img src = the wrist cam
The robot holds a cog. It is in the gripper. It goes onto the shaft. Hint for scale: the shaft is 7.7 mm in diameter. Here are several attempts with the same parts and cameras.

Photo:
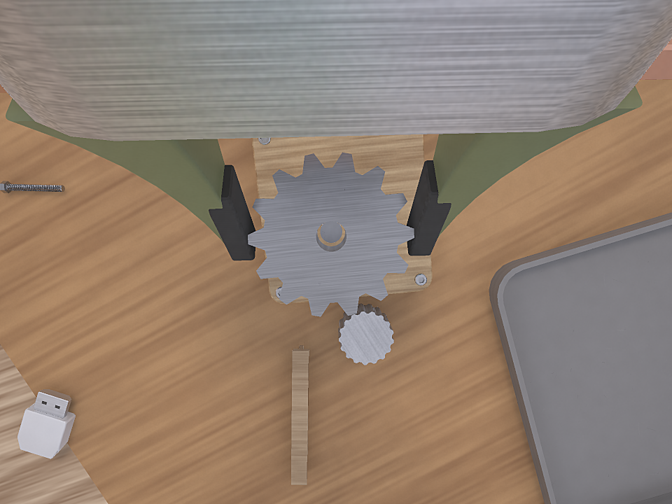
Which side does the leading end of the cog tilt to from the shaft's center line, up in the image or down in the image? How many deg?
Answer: 0°

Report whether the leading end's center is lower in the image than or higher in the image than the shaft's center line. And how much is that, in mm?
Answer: 1.4 mm higher

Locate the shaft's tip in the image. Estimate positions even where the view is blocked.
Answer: [331, 231]

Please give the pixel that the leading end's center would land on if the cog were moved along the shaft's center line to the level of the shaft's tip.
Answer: [331, 227]

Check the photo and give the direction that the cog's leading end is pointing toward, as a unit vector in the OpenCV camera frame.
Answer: [-0.02, -0.13, 0.99]

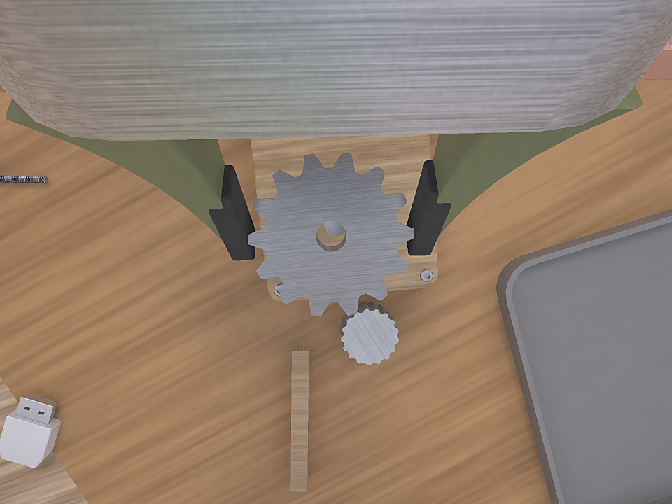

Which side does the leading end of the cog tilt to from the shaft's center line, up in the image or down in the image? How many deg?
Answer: 0°

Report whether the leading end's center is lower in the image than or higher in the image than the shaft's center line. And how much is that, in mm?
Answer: 1.9 mm lower

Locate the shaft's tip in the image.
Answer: [336, 224]

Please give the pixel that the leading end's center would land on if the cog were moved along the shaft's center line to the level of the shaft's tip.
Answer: [330, 230]

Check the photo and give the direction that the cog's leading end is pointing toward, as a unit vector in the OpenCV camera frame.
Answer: [-0.02, -0.13, 0.99]

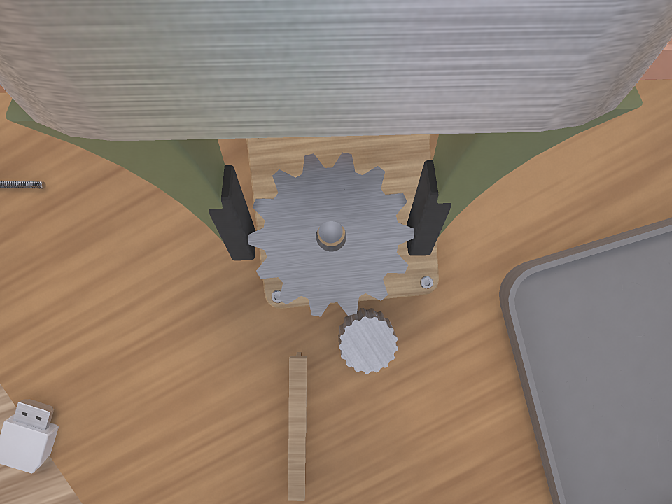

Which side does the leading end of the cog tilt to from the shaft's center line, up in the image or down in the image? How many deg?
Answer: 0°

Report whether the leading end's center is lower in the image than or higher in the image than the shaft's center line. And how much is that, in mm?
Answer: 0.1 mm higher

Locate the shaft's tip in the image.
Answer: [330, 231]

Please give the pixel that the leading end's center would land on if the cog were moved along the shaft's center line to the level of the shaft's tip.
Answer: [331, 230]

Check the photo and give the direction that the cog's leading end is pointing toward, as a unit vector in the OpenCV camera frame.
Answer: [-0.02, -0.13, 0.99]

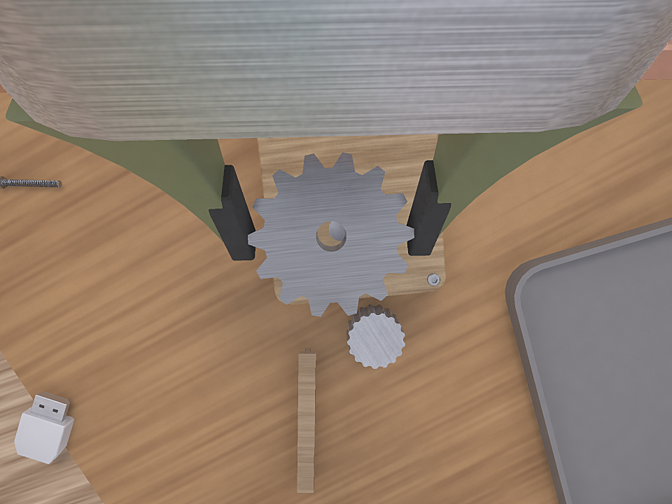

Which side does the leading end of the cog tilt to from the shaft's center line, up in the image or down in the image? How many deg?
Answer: 0°

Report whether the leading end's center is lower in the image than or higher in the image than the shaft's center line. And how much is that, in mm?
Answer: 0.1 mm lower

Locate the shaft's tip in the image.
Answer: [340, 229]

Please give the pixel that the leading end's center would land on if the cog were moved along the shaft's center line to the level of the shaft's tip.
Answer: [331, 229]

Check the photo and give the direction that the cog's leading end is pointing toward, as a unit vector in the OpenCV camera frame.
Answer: [-0.02, -0.13, 0.99]

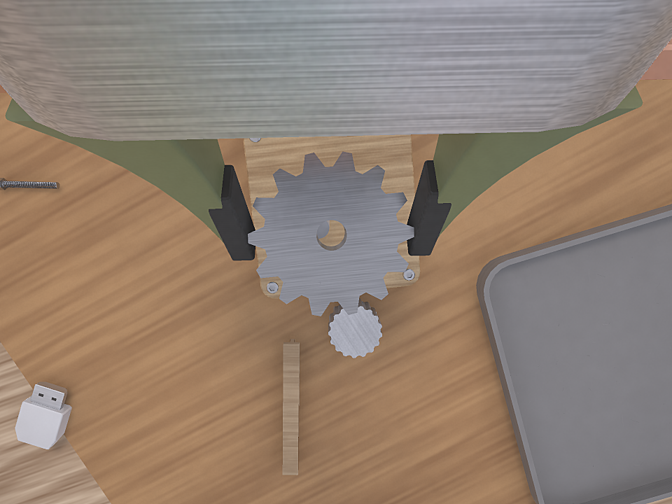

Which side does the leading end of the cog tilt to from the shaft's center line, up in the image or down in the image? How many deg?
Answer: 2° down

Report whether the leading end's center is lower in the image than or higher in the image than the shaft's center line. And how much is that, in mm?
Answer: 0.5 mm higher

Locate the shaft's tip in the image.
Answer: [318, 227]

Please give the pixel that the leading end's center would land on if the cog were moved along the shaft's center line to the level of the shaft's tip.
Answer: [330, 226]

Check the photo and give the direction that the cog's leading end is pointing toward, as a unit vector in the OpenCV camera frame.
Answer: [-0.03, -0.10, 0.99]

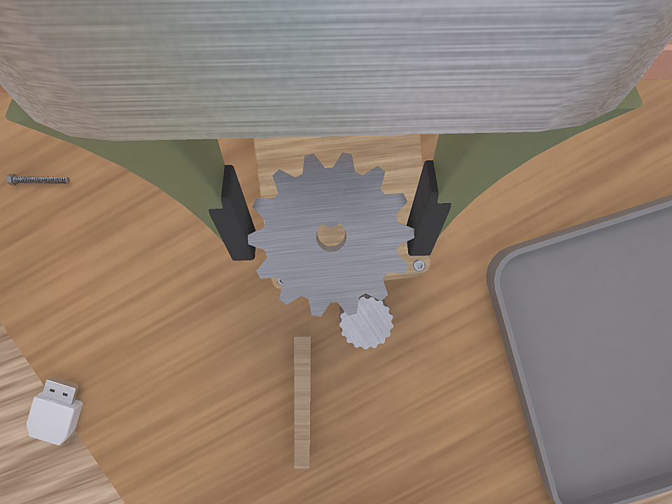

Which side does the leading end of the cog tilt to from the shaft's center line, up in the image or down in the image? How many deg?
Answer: 0°

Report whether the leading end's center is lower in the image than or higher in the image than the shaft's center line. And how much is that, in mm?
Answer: 3.7 mm lower

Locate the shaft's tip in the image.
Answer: [330, 216]

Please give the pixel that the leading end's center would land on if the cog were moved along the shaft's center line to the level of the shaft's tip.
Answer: [331, 226]

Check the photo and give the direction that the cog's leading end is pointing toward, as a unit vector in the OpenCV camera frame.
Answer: [-0.02, -0.13, 0.99]

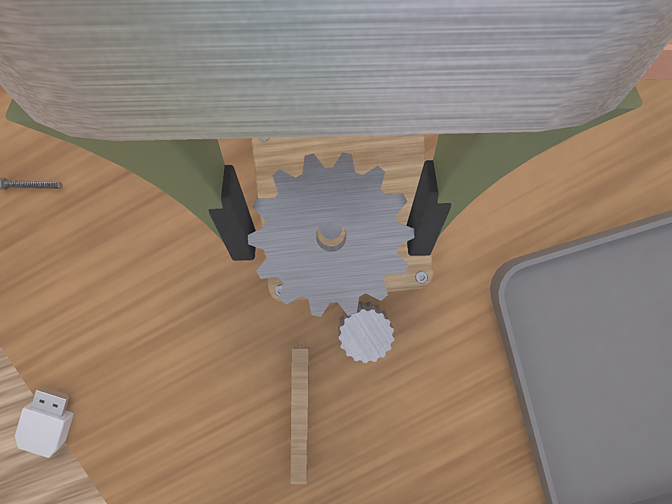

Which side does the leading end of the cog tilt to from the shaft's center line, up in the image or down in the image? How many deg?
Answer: 0°

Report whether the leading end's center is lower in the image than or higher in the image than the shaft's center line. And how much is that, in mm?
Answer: 0.0 mm

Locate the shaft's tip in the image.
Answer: [331, 228]

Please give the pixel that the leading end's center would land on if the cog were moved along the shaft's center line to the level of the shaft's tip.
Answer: [331, 228]

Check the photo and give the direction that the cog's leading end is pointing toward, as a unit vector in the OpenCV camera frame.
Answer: [-0.02, -0.13, 0.99]

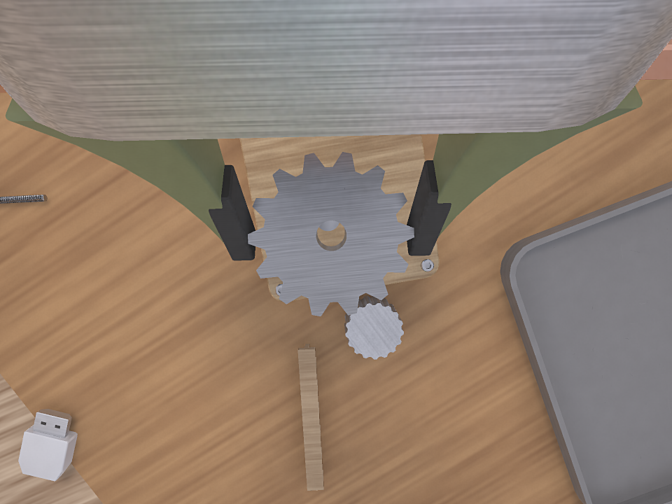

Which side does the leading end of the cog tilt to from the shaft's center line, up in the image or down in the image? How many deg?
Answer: 1° down

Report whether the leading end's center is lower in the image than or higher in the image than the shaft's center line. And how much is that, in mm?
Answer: 3.5 mm lower

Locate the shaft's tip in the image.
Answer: [327, 219]

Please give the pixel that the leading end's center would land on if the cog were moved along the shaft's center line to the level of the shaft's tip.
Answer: [331, 230]

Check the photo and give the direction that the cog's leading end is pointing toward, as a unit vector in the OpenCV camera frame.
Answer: [-0.03, -0.11, 0.99]
